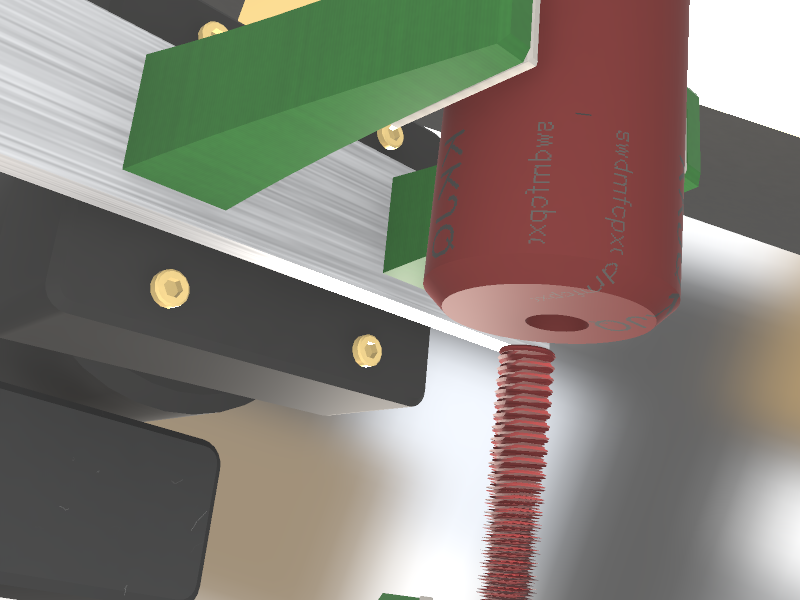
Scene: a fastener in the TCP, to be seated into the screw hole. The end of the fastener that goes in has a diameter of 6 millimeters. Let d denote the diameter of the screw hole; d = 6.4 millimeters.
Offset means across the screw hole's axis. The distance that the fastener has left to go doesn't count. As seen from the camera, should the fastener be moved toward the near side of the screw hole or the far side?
near

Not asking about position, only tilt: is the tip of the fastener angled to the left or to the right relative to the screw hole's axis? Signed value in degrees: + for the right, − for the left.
0.3

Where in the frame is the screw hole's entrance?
[556, 323]

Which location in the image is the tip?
[527, 351]

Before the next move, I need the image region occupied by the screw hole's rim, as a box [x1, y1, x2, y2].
[525, 314, 589, 331]

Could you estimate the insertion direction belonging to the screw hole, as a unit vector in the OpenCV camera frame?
[0.12, -0.95, 0.27]

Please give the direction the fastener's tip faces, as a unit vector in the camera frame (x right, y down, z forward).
[0.12, -0.95, 0.28]

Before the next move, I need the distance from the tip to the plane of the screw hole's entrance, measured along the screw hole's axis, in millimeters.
3

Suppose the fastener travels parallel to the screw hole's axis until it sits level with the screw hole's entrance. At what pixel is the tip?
[529, 326]

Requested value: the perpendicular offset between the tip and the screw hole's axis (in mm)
3

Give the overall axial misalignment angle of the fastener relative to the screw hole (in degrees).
0.3
